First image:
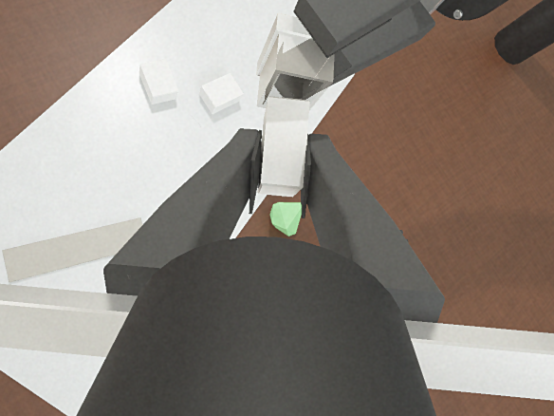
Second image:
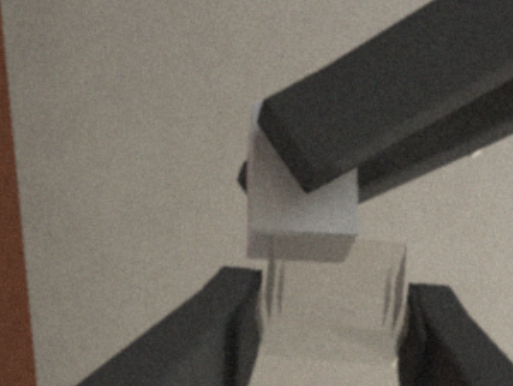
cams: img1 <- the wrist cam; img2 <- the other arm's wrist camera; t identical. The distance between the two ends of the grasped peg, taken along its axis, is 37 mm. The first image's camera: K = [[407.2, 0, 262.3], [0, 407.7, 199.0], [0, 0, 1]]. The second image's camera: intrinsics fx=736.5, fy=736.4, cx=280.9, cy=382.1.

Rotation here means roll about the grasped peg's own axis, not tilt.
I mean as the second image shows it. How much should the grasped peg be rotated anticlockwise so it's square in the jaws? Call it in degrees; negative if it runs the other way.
-5
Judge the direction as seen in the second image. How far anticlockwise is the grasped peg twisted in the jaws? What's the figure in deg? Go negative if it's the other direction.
5
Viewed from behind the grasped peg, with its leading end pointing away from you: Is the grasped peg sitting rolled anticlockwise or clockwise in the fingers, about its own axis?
Clockwise
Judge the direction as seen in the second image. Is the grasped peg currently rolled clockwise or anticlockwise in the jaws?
Anticlockwise
